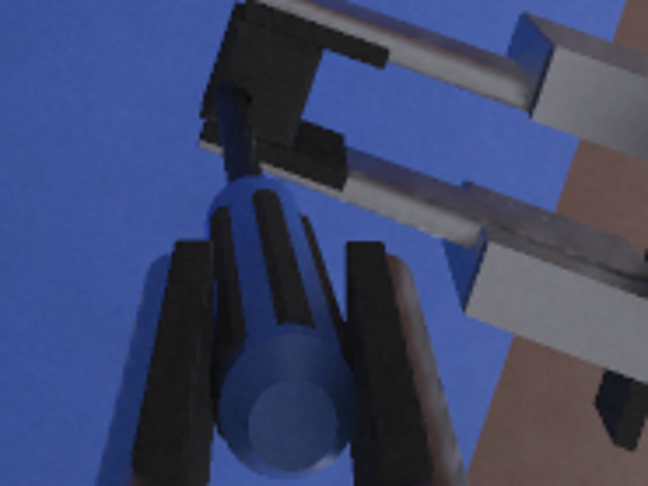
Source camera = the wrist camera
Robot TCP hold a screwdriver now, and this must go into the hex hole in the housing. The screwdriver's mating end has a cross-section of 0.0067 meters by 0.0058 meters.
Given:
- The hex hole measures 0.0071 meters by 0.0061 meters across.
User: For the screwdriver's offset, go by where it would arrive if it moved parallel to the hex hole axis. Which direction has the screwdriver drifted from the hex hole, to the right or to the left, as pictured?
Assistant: It has drifted to the left.

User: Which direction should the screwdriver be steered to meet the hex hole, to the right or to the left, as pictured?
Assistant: It should be steered to the right.

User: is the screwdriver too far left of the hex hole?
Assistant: yes

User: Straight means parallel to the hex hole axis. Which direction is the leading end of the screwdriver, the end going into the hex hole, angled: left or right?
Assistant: left

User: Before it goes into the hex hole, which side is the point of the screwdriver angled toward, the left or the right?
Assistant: It's angled toward the left.

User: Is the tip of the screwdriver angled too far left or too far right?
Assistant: Too far left

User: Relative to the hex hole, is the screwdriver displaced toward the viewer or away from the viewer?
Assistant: Toward the viewer

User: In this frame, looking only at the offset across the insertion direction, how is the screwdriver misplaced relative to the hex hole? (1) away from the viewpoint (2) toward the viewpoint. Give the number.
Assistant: 2

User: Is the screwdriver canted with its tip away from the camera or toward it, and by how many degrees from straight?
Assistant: Tip away from the camera, 3°

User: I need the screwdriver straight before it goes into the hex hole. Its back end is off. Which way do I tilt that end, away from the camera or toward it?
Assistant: Away from the camera.

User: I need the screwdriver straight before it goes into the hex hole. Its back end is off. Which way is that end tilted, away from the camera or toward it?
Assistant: Toward the camera.
